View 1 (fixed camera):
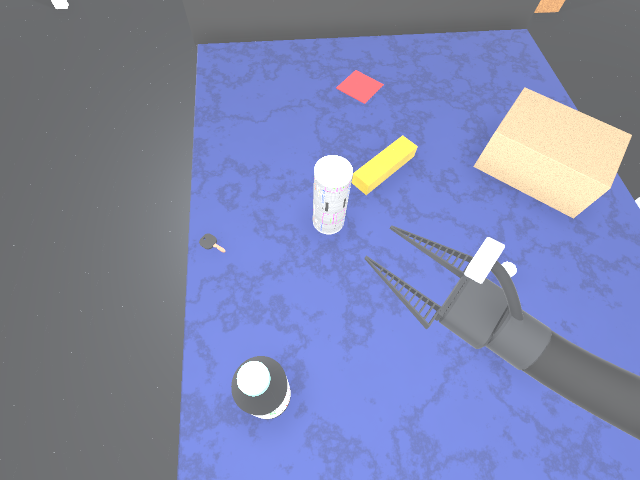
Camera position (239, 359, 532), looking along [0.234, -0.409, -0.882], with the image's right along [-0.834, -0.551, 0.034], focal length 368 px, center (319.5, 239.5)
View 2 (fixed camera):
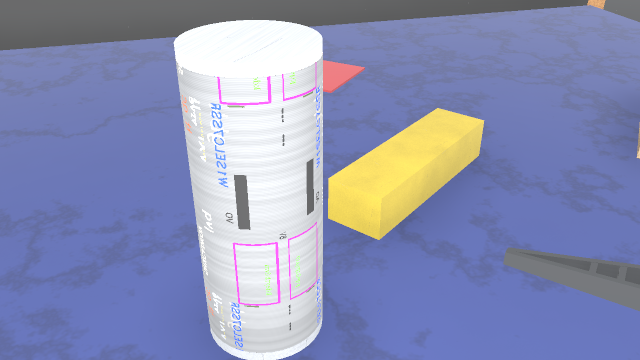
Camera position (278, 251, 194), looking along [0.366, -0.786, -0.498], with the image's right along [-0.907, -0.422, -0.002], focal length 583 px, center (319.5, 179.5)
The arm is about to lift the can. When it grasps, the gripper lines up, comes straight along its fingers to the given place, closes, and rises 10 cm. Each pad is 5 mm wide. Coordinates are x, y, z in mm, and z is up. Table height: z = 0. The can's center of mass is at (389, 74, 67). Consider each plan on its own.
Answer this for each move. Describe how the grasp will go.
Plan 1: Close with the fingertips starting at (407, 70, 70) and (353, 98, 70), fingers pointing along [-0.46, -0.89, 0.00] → A finger hits the can on the way in.
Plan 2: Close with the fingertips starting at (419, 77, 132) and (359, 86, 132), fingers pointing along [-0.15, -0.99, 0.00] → It's held firmly, and lifts cleanly.
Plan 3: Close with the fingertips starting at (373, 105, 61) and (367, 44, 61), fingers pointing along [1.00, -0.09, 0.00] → It slips out as the fingers close.
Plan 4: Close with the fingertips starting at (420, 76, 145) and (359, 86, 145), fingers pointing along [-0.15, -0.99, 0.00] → The fingers miss it, and close on air.
